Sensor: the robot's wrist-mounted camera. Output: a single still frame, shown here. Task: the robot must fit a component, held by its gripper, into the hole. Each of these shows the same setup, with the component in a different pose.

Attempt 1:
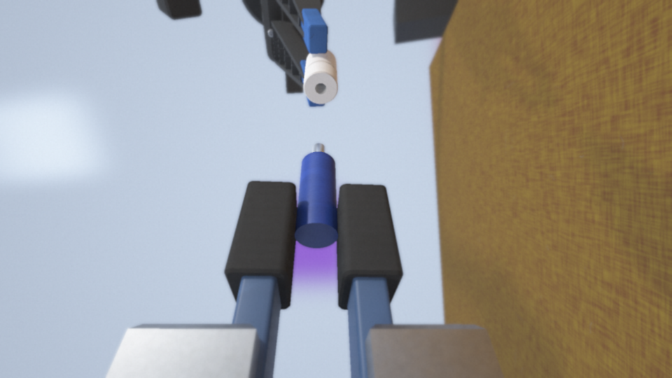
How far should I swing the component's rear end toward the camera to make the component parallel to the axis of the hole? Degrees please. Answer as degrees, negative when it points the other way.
0
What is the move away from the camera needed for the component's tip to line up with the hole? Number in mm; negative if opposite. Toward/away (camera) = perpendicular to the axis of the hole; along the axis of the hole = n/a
0
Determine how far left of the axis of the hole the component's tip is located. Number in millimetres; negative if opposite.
0

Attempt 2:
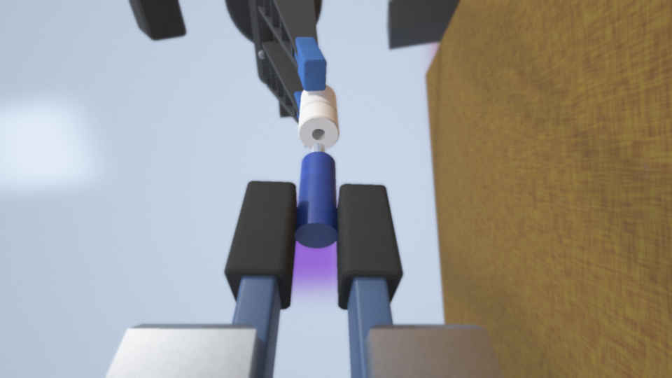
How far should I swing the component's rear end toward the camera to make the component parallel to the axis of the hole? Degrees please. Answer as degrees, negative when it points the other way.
1
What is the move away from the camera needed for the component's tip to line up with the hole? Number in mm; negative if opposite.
2
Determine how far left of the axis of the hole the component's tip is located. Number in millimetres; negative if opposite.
0

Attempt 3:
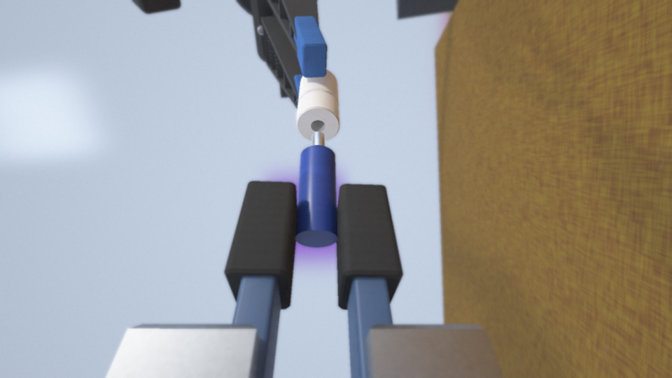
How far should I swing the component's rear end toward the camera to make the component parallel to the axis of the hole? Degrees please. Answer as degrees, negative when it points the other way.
7
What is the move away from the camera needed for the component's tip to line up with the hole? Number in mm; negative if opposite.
2
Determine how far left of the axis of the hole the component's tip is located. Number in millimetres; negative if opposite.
0

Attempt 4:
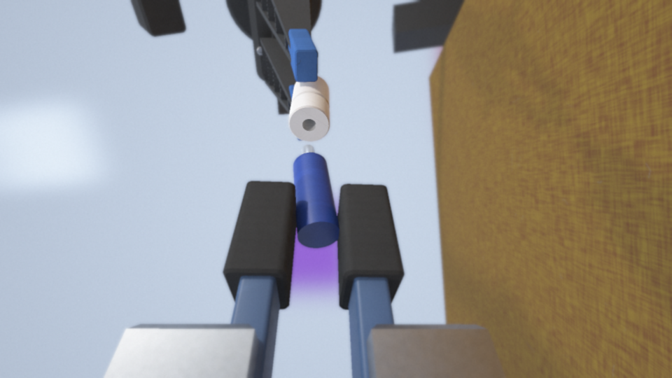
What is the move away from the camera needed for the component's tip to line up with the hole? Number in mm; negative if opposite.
-1
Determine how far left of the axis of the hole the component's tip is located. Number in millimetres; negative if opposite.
0

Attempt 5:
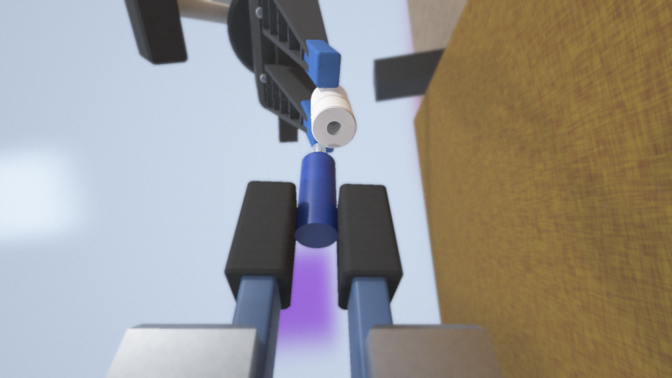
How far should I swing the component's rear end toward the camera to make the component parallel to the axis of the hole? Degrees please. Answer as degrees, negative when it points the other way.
10
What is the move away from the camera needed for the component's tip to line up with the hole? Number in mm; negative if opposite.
-4
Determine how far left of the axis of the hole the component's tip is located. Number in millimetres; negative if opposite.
5

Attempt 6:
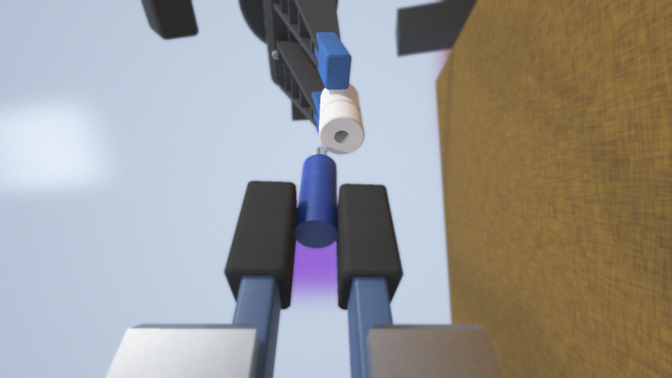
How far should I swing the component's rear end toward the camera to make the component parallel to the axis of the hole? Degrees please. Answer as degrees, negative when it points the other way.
-2
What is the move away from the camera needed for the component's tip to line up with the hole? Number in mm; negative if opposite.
-4
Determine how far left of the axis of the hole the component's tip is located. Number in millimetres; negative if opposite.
6

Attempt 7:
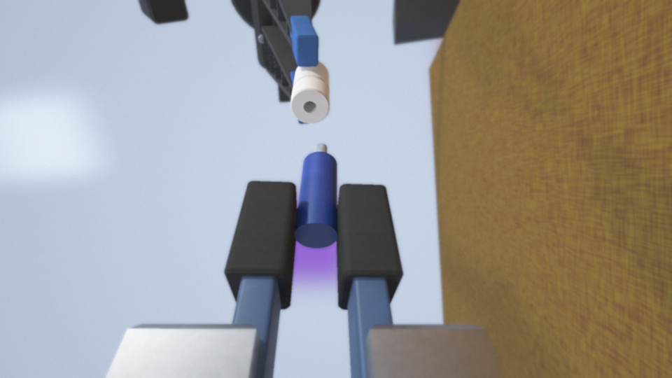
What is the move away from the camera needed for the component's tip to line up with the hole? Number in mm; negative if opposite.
-1
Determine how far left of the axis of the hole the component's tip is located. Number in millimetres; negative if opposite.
-4

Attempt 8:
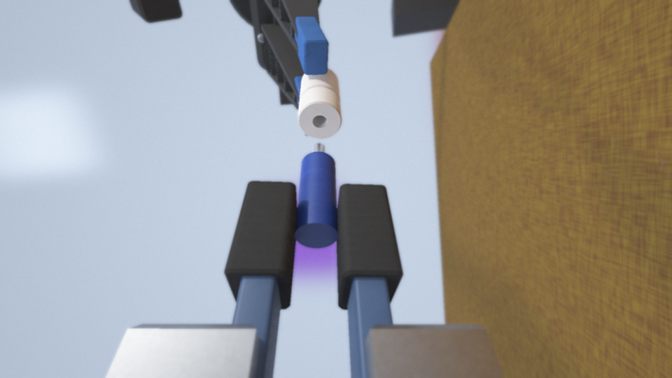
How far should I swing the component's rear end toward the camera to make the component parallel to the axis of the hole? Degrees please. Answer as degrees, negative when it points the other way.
-1
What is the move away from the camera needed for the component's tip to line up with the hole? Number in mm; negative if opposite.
-4
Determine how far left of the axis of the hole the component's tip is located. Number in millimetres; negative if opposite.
0
